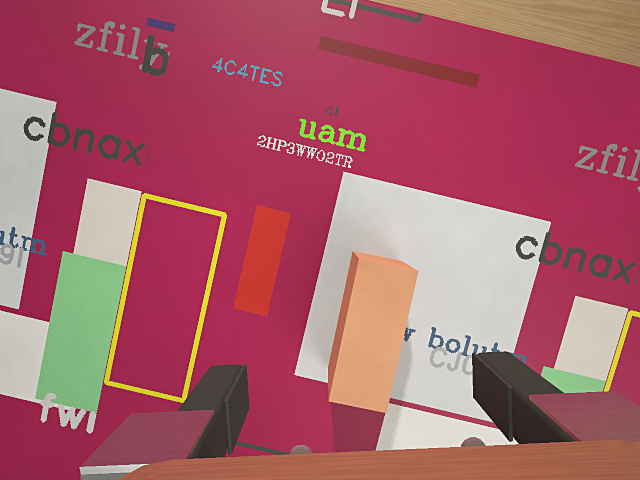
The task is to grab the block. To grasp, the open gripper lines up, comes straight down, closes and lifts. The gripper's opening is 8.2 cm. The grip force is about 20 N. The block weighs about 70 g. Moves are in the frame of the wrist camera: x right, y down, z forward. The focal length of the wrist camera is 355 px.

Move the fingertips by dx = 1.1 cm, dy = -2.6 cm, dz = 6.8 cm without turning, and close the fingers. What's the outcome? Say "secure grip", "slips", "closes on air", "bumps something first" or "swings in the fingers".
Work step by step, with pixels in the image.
Open fingertips: (292, 289) and (440, 281)
Their height above the table: 1.0 cm
Way in: clear.
The fingers overlap it by 2.7 cm from their tips.
Width at the pads: 3.2 cm
Once gripped, the pads press on it head-on.
Weight: about 70 g
Center of mass: (368, 325), 2.0 cm horizontally from the middle of where it's gripped
The pads can hold that.
Answer: secure grip

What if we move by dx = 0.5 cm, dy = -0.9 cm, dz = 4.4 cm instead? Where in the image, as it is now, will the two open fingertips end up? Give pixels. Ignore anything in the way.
(276, 330) and (444, 322)

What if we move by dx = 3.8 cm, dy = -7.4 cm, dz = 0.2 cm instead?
(352, 185) and (572, 173)
